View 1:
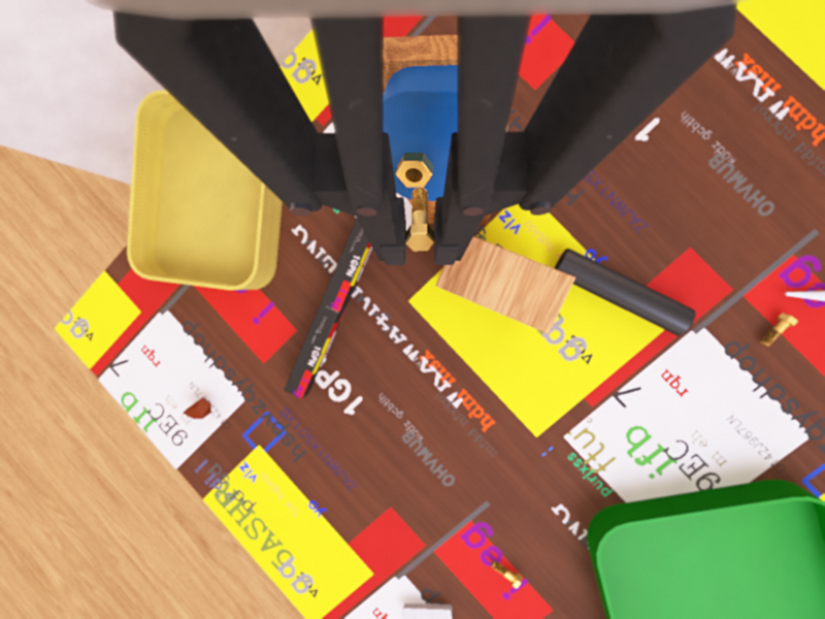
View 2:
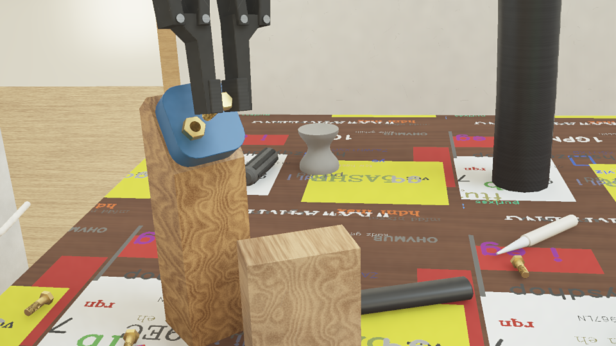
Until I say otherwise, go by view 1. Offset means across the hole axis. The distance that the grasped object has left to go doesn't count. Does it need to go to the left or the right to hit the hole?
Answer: left
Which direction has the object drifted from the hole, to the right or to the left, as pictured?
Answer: It has drifted to the right.
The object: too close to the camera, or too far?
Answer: Too close
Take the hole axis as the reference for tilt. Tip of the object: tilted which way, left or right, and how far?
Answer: 6° to the left
